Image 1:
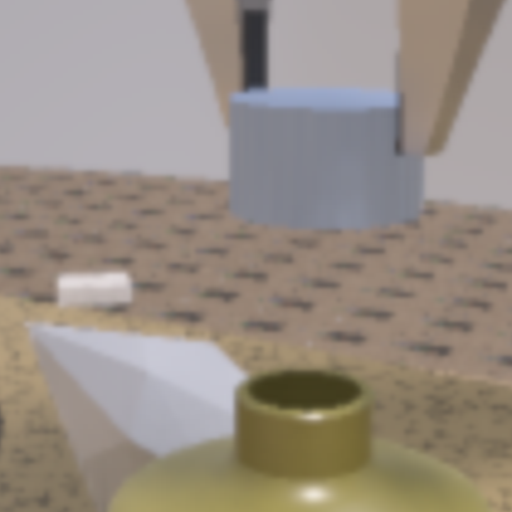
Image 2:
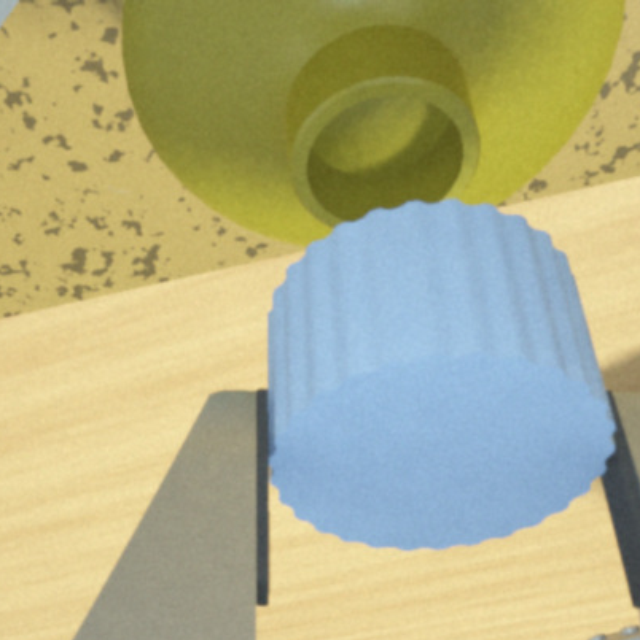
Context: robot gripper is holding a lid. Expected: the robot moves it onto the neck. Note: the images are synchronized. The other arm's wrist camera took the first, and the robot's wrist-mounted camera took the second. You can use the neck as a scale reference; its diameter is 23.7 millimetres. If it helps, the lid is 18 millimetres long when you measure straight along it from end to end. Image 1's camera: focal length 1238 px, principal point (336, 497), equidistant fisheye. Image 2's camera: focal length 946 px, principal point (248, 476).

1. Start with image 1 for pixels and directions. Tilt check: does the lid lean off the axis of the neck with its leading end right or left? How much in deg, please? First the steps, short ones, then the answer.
Leading end at (325, 209)
10 mm back along its center line: (326, 148)
If it were straight, that would be at (327, 148)
The difference has a component of 1.0 px left
At about 6.3 px/mm, that's 1.0 / 6.3 = 0.2 mm
Its tail end leans asin(0.2 / 10) = 1° that way, so its leading end points right
=> Right, 1 degree
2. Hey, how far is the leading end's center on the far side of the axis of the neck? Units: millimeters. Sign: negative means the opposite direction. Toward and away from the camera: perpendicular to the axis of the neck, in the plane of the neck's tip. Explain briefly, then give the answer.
Image 1: leading end at (325, 209), neck at (304, 389)
Image 2: leading end at (418, 321), neck at (384, 165)
Let g be the gap along the axis, d the offset away from image 1's camera, and s the offset to the right in image 1
s ≈ 2.6 mm
In image 1 it looks 29.2 mm out along the axis: 0.94 g + 0.35 d = 29.2
In image 2 it looks 15.8 mm out along the axis: 0.62 g - 0.69 d - 0.37 s = 15.8
Solving: g = 30.1 mm, d = 2.7 mm
=> 2.7
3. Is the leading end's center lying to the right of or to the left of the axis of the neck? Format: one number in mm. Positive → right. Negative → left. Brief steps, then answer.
Leading end at (325, 209), neck at (304, 389)
Gap along the axis ≈ 30.2 mm
Pushed straight on, it lands at (320, 384)
Its miss has a component of 15.7 px right
Scale that way ≈ 5.96 px/mm
Offset = 15.7 / 5.96 = 2.6 mm
=> 2.6
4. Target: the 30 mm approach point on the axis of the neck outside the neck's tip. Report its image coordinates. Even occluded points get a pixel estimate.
(309, 213)
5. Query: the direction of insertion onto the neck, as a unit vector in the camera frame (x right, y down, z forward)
[-0.03, 0.90, 0.43]
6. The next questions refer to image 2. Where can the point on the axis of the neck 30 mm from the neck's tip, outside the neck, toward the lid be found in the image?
(411, 344)
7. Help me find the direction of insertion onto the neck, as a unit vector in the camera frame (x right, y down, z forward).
[-0.01, -0.82, 0.57]
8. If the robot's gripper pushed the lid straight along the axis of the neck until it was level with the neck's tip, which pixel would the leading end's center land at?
(389, 139)
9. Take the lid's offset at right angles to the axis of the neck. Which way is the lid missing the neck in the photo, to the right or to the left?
It's missing it to the right.
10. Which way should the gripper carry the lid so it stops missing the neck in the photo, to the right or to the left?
It should carry it to the left.
